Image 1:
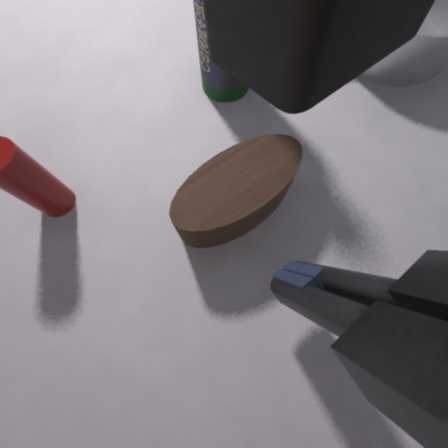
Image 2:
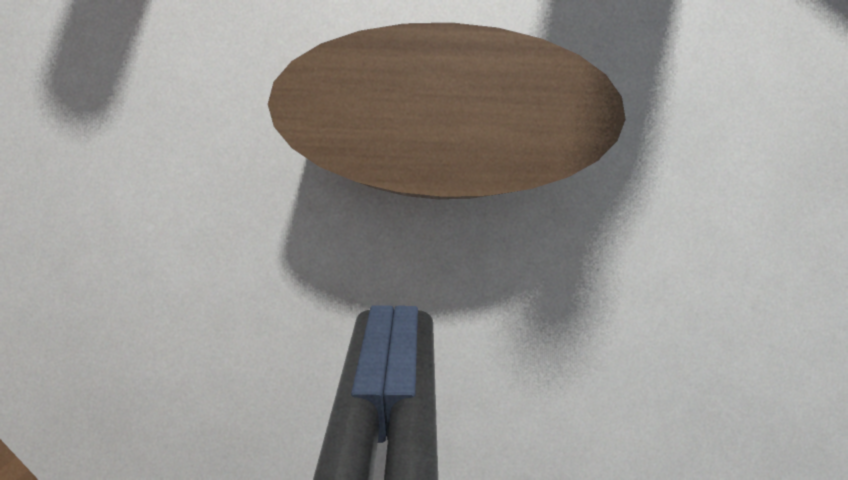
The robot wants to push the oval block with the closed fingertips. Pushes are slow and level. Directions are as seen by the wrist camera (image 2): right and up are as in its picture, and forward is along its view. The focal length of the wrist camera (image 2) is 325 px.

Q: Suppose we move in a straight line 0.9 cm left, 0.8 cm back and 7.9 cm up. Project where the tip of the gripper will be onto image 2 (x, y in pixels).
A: [365, 100]

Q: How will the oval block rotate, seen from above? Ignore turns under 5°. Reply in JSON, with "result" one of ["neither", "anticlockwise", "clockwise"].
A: {"result": "clockwise"}

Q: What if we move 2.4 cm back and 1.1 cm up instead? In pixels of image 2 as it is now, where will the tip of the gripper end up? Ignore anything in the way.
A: [387, 311]

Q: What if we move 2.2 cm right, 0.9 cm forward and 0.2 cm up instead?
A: [454, 318]

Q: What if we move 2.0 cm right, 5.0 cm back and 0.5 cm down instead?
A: [469, 421]
